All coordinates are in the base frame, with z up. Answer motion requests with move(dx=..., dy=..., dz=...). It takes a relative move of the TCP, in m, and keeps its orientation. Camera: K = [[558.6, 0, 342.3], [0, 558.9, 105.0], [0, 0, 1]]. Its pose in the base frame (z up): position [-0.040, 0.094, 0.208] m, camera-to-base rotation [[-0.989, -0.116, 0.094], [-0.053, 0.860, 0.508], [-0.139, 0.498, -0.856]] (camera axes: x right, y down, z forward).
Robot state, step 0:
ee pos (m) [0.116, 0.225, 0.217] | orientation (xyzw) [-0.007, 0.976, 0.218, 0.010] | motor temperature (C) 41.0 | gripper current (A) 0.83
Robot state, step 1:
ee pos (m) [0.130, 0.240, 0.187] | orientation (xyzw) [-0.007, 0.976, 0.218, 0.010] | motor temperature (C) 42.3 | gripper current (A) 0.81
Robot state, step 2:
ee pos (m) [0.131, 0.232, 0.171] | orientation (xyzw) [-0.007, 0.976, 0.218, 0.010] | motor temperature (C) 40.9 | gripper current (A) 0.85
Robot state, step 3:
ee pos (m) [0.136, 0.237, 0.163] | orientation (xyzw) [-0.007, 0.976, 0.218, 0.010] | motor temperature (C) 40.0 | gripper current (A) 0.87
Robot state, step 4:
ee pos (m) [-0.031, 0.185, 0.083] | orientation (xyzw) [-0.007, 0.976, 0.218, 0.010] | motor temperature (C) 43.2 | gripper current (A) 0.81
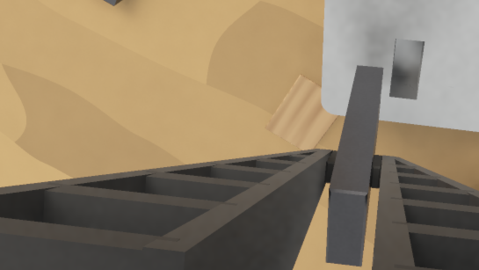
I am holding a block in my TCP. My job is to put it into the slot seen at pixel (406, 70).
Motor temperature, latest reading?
43.2 C

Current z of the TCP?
0.083

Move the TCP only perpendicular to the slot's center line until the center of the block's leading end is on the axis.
move(dx=-0.012, dy=-0.003, dz=0.000)

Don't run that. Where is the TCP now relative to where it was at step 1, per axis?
[-0.161, -0.055, -0.104]
